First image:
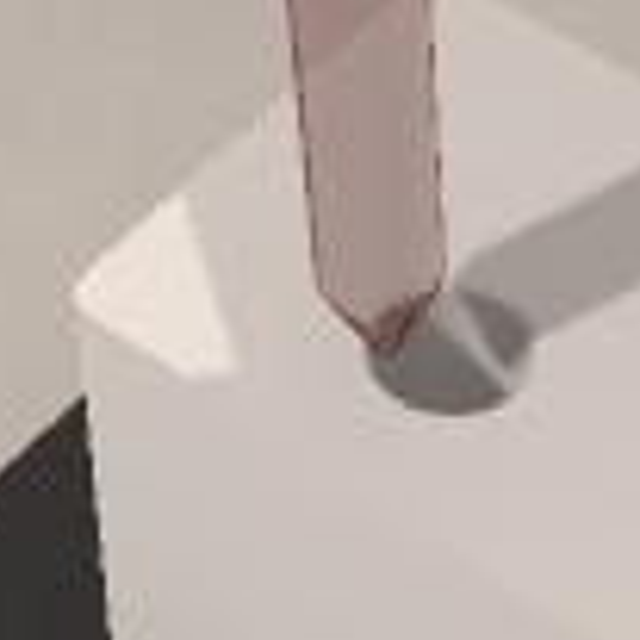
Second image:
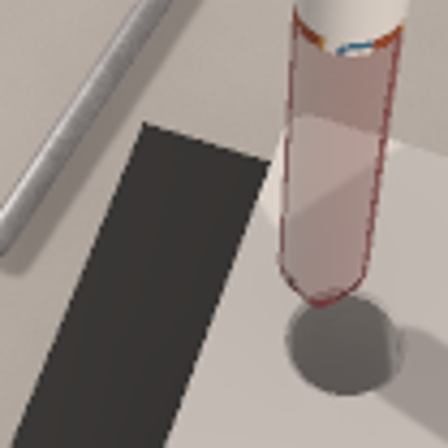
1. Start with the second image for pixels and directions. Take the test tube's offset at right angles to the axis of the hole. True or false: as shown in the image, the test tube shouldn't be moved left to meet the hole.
True
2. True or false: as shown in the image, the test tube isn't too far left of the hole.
False
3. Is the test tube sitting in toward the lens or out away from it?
out
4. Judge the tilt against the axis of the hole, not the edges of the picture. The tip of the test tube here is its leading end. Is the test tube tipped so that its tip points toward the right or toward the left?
Its tip points toward the right.
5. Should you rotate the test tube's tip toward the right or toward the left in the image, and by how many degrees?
Toward the left, 2.2°
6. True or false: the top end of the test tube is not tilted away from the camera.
False
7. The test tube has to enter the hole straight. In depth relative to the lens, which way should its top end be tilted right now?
Toward the lens
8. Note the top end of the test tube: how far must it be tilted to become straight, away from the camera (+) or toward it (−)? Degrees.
-1.7°
